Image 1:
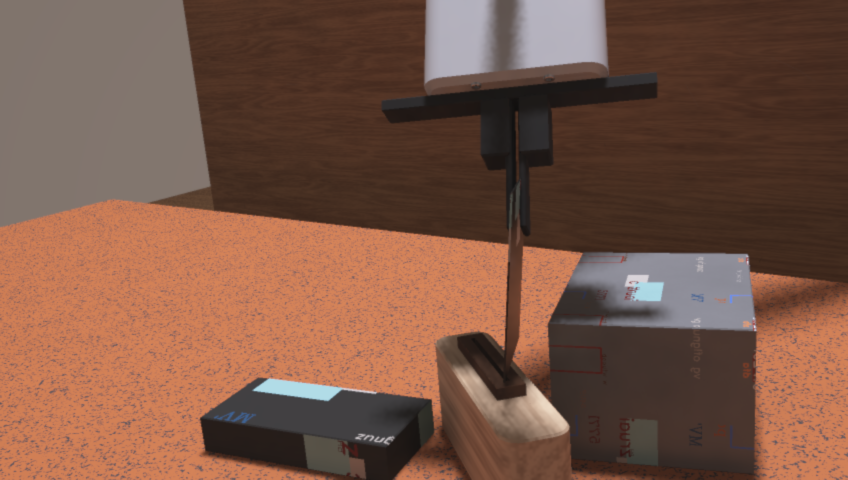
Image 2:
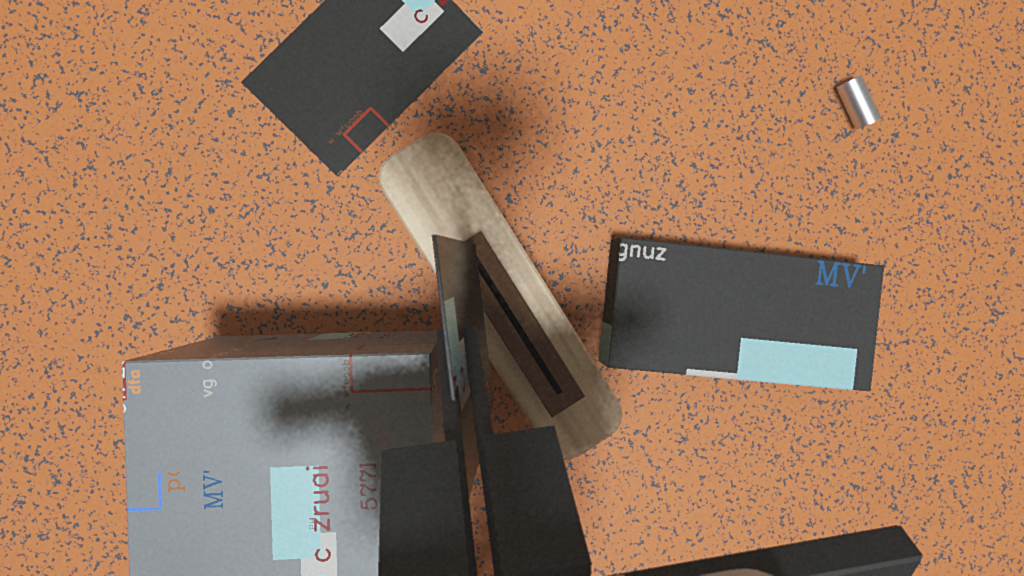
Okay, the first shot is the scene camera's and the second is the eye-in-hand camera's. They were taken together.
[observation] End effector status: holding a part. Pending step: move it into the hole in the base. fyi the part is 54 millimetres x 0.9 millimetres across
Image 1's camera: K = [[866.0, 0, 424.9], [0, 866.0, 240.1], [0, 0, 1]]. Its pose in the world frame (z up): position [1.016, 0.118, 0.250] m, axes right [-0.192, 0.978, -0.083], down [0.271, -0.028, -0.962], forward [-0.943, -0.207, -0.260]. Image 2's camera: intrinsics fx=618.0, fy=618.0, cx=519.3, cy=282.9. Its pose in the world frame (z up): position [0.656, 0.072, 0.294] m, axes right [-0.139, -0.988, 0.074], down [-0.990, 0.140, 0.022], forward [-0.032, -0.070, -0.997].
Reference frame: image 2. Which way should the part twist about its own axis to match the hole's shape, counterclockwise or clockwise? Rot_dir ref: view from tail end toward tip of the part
counterclockwise
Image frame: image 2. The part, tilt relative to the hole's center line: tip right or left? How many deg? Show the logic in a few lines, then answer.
Tip at (483, 324)
50 mm back along its center line: (468, 345)
If it were straight, that would be at (486, 341)
The difference has a component of 18.1 px left
At about 3.93 px/mm, that's 18.1 / 3.93 = 4.6 mm
Its tail end leans asin(4.6 / 50) = 5° that way, so its tip points right
Answer: right, 5°
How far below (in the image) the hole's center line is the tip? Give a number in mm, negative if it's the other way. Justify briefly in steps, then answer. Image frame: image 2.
Tip at (483, 324), hole at (516, 325)
Gap along the axis ≈ 0.4 mm
Pushed straight in, it lands at (483, 324)
Its miss has a component of 1.3 px up in the image
Scale that way ≈ 2.96 px/mm
Offset = 1.3 / 2.96 = 0.4 mm
Answer: -0.4
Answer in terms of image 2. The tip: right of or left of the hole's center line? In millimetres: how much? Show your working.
Tip at (483, 324), hole at (516, 325)
Gap along the axis ≈ 0.4 mm
Pushed straight in, it lands at (483, 324)
Its miss has a component of 33.3 px left
Scale that way ≈ 2.96 px/mm
Offset = 33.3 / 2.96 = 11.2 mm
Answer: left, 11.2 mm
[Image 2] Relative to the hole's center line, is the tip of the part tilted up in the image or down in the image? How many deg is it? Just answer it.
up, 1°
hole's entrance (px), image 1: (488, 358)
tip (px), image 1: (511, 359)
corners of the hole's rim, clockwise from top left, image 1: (470, 338), (475, 337), (509, 380), (504, 381)
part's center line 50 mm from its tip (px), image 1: (515, 257)
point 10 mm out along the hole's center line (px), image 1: (487, 338)
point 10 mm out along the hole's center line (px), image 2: (518, 328)
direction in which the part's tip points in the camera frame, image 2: [0.02, -0.04, 1.00]
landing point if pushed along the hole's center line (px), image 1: (511, 359)
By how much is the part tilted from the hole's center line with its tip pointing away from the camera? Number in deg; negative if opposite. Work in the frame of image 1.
0
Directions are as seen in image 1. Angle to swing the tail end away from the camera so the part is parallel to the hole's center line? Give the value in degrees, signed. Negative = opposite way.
0
